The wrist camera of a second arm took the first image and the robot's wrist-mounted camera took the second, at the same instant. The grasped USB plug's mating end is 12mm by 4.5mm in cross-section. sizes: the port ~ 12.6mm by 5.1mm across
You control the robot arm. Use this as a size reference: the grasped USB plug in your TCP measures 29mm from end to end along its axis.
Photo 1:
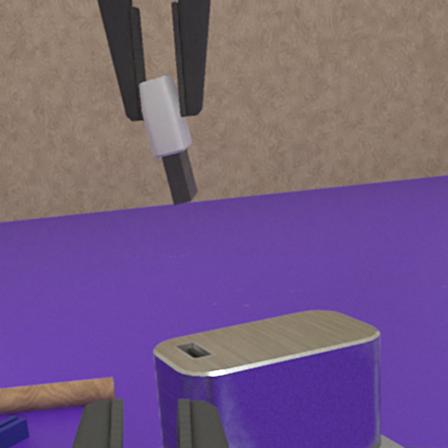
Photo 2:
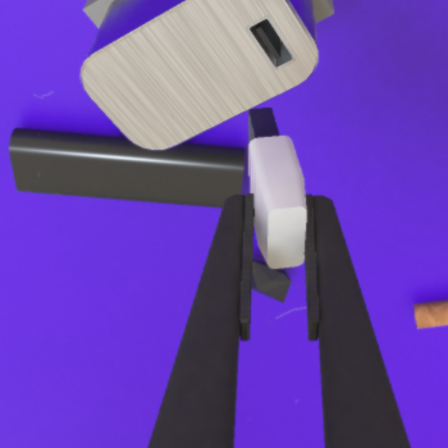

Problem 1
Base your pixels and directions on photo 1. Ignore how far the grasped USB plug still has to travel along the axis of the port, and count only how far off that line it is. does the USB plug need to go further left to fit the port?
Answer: yes
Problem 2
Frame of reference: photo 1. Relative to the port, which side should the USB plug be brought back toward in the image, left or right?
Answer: Left
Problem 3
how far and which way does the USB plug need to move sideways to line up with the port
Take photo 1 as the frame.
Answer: 1.3 mm left
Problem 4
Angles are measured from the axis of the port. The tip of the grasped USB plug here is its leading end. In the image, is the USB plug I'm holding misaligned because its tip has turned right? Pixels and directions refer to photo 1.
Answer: Yes
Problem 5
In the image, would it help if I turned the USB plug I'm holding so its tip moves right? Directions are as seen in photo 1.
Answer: No
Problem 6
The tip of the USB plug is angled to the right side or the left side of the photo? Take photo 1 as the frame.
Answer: It is angled to the right side.
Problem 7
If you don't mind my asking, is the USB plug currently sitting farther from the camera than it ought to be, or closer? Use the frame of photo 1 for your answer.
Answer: closer
